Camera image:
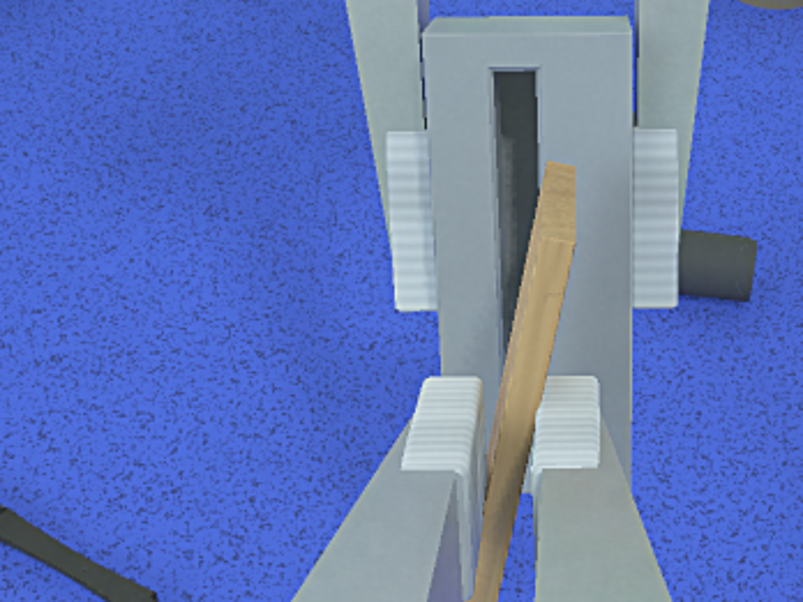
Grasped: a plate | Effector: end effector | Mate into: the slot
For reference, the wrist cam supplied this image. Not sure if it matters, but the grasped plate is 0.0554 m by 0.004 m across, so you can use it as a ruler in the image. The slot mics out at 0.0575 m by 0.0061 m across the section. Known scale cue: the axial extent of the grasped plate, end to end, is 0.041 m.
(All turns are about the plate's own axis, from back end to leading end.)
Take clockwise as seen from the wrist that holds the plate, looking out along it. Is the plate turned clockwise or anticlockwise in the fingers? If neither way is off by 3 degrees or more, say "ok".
clockwise
